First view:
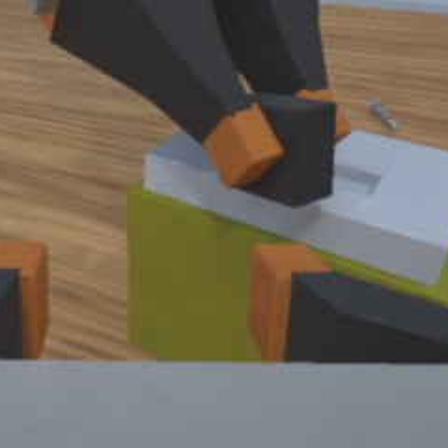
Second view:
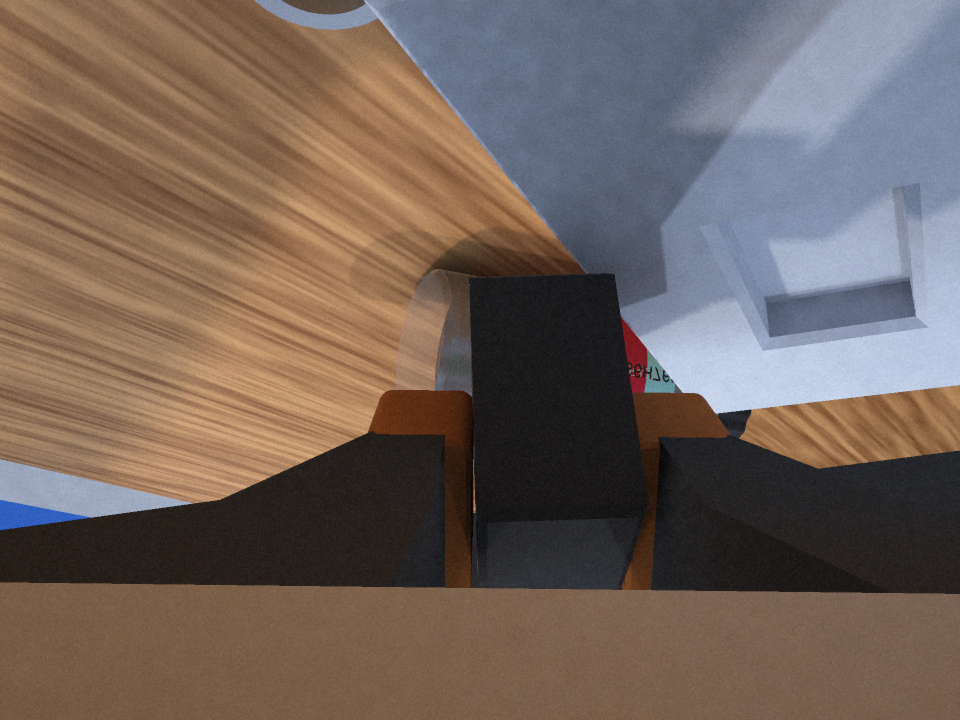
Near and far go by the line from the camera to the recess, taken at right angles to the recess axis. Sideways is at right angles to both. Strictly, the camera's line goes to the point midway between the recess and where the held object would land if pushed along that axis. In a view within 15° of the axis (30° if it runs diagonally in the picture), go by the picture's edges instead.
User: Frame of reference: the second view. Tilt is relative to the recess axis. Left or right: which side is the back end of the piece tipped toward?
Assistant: Right

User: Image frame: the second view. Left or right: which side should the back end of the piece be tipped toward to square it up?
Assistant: Left

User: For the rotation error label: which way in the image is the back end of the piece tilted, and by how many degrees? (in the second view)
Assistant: Right, 6°

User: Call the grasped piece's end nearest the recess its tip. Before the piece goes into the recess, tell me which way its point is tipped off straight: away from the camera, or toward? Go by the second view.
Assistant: Away

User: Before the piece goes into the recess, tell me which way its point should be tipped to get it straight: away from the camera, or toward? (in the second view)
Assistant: Toward

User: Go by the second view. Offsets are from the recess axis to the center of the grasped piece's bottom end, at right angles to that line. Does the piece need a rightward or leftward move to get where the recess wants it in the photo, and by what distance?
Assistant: Rightward, 31.8 mm

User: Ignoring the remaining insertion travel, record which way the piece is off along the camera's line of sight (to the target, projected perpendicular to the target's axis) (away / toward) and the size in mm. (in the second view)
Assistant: Away, 1.8 mm

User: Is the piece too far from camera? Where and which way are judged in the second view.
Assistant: Yes

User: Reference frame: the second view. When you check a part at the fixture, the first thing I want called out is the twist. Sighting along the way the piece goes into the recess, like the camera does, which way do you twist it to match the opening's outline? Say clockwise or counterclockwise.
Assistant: counterclockwise
